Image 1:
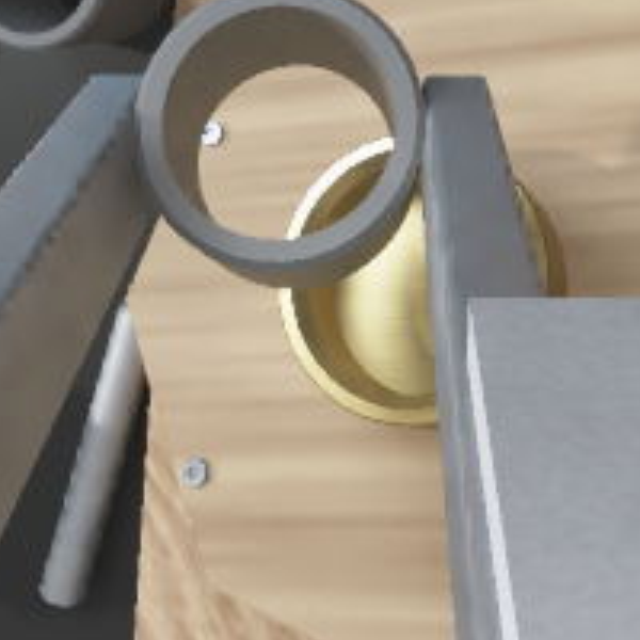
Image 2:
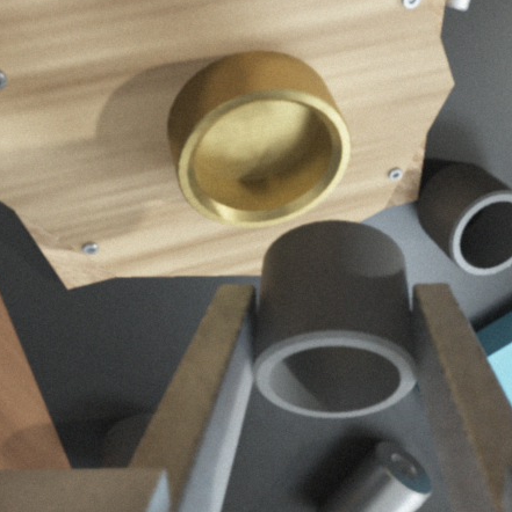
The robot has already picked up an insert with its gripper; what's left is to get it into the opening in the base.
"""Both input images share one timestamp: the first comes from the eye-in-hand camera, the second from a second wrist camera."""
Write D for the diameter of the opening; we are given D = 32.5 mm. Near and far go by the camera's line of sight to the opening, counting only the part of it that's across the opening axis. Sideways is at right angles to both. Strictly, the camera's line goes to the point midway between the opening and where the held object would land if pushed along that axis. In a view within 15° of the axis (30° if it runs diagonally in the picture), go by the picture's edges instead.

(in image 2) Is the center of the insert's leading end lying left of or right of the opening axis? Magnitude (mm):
Right, 5 mm
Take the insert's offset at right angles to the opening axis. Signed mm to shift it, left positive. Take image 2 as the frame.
5 mm
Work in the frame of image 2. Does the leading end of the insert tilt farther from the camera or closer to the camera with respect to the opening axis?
Farther
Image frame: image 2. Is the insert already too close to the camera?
No
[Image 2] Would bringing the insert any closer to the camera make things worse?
No
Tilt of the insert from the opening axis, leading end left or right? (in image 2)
Right
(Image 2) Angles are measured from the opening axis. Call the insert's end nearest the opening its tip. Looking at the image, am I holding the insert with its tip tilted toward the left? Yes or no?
No
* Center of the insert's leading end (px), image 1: (296, 161)
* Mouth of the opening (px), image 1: (409, 272)
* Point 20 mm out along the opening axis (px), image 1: (365, 249)
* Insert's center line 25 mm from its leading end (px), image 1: (281, 124)
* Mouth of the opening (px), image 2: (267, 166)
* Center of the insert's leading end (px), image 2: (334, 271)
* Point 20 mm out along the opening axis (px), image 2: (291, 229)
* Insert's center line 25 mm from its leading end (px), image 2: (334, 367)
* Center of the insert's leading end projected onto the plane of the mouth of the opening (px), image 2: (302, 192)
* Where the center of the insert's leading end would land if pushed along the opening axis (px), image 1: (358, 199)
